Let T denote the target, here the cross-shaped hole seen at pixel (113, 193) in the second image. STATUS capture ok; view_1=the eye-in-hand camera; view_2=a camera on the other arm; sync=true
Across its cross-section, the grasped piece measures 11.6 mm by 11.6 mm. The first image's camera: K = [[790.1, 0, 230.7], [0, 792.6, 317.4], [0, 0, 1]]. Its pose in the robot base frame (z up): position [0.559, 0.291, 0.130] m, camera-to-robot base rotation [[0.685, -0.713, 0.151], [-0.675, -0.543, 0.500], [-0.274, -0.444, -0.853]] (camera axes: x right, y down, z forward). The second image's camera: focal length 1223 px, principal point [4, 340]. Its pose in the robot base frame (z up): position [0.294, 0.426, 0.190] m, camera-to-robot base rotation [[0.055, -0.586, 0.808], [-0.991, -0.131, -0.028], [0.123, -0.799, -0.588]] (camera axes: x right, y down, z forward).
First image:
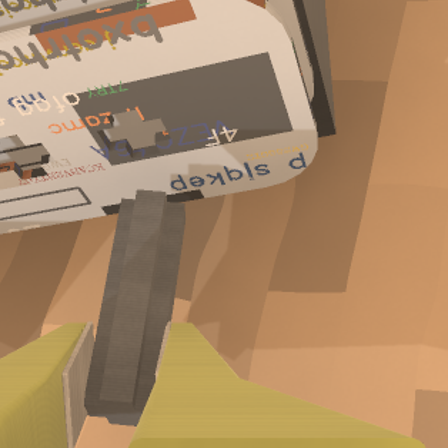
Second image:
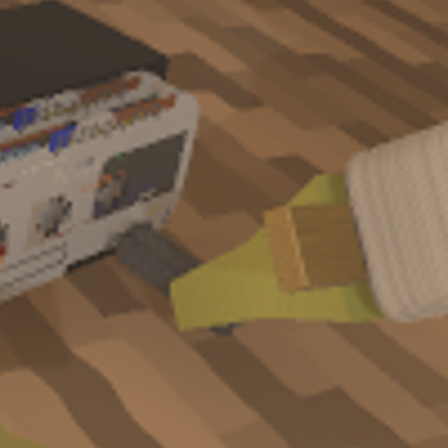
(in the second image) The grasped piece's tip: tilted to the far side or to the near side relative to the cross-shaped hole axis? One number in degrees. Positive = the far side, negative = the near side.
5

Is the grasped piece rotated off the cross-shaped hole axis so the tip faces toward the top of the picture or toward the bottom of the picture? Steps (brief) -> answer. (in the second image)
Tip at [130, 240]
10 mm back along its center line: [155, 258]
If it were straight, that would be at [157, 257]
The difference has a component of 2.0 px toward the bottom of the picture
At about 3.71 px/mm, that's 2.0 / 3.71 = 0.5 mm
Its tail end leans asin(0.5 / 10) = 3° that way, so its tip points toward the top of the picture
So: up

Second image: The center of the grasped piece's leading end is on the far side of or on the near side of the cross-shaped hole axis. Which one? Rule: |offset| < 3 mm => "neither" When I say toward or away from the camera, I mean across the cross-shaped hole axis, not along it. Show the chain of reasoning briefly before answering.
The second image: tip at [130, 240], cross-shaped hole at [113, 193]
The first image: tip at [154, 208], cross-shaped hole at [134, 135]
Let g be the gap along the axis, d the offset away from the second image's camera, and s the offset downward in the second image
s ≈ 8.4 mm
In the second image it looks 10.9 mm out along the axis: 0.84 g + 0.54 d - 0.01 s = 10.9
In the first image it looks 4.6 mm across the axis (right is positive): 0.98 d - 0.18 s = 4.6
Solving: g = 9.1 mm, d = 6.2 mm
So: far side

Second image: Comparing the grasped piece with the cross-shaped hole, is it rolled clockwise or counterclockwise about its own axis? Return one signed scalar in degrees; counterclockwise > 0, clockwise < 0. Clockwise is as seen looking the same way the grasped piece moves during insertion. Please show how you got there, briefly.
Across its tip, its midline runs from [123, 259] to [138, 222]
Matched to the cross-shaped hole, that would run from [127, 258] to [134, 222]
So it's rolled about 16° clockwise
So: -16
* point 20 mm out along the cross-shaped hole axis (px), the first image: [128, 227]
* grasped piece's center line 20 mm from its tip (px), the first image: [138, 304]
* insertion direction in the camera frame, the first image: [0.00, -0.89, 0.46]
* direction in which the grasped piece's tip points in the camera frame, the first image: [0.09, -0.89, 0.44]
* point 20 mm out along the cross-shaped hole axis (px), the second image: [167, 226]
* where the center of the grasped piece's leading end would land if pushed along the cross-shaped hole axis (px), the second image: [107, 226]
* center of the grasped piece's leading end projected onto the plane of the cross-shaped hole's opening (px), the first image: [156, 170]

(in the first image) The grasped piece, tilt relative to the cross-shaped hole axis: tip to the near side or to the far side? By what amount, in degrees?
2 degrees to the near side

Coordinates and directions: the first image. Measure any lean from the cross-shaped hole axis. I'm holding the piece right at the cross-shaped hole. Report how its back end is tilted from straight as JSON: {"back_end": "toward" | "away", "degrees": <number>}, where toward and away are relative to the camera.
{"back_end": "away", "degrees": 2}
